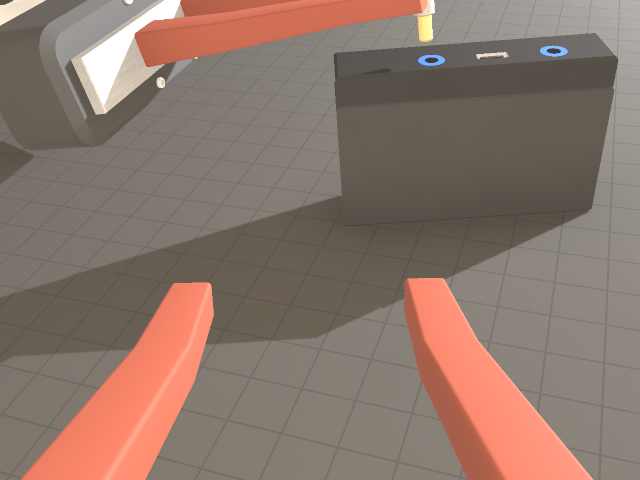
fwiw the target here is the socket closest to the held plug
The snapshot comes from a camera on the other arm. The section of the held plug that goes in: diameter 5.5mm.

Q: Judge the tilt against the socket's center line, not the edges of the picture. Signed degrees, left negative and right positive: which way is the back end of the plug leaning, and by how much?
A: -5°
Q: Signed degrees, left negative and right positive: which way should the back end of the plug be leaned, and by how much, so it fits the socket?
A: +5°
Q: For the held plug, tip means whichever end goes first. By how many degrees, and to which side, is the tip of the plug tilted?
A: 5° to the right
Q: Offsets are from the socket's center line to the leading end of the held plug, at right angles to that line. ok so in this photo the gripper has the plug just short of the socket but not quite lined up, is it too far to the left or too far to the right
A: too far to the left
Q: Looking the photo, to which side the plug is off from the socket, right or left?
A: Left
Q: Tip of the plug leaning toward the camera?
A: Yes
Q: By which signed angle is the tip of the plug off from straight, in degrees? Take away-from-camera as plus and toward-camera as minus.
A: -10°
